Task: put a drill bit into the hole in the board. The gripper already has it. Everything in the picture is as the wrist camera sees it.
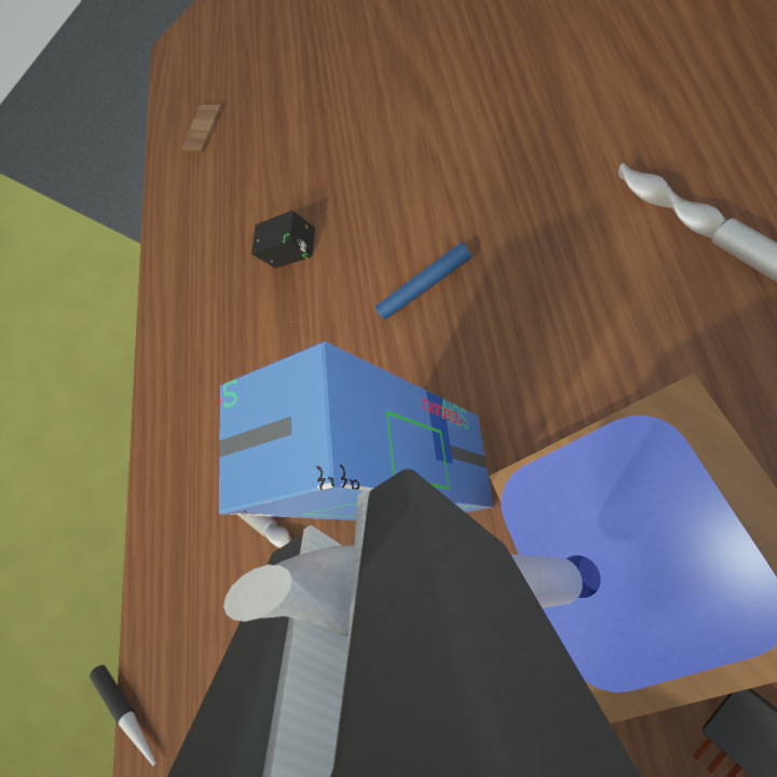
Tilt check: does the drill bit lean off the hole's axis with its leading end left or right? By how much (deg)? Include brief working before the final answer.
Leading end at (561, 580)
50 mm back along its center line: (408, 586)
If it were straight, that would be at (432, 613)
The difference has a component of 24.6 px left
At about 8.12 px/mm, that's 24.6 / 8.12 = 3.0 mm
Its back end leans asin(3.0 / 50) = 3° that way, so its leading end points right
Final answer: right, 3°

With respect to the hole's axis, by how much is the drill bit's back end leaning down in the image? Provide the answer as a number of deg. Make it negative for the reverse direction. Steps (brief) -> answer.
Leading end at (561, 580)
50 mm back along its center line: (408, 586)
If it were straight, that would be at (432, 613)
The difference has a component of 24.5 px up in the image
At about 10.04 px/mm, that's 24.5 / 10.04 = 2.4 mm
Its back end leans asin(2.4 / 50) = 3° that way, so its leading end points down in the image
Final answer: -3
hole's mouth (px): (579, 576)
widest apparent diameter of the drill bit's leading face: 39 px
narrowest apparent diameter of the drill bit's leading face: 33 px
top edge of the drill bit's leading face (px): (559, 561)
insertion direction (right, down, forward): [0.55, 0.24, 0.80]
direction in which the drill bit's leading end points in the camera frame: [0.60, 0.27, 0.75]
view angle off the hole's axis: 14°
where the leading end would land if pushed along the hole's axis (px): (579, 575)
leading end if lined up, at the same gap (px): (561, 580)
